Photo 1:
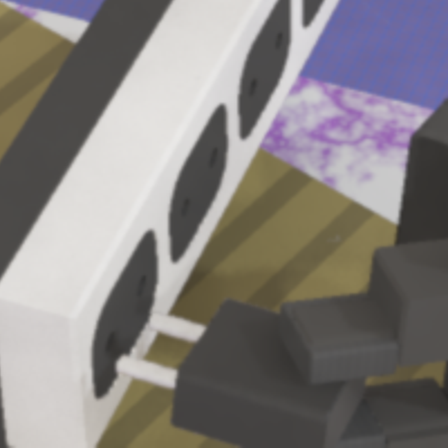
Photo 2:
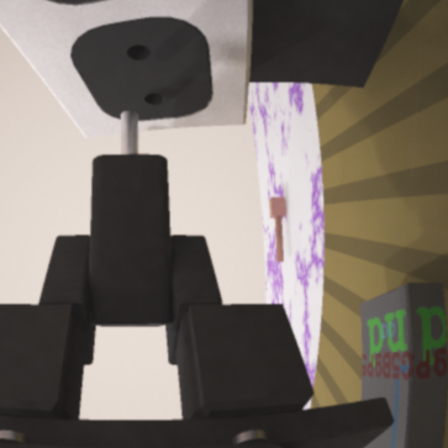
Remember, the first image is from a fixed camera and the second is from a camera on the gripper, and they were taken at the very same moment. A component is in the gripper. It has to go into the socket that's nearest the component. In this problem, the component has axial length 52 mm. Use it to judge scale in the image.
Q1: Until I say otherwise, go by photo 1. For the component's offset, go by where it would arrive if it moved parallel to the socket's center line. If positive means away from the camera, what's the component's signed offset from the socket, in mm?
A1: -14.3 mm
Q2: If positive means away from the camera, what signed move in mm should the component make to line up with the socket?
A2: +14.3 mm
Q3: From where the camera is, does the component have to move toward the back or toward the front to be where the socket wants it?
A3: back
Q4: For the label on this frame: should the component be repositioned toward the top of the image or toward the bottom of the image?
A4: Top
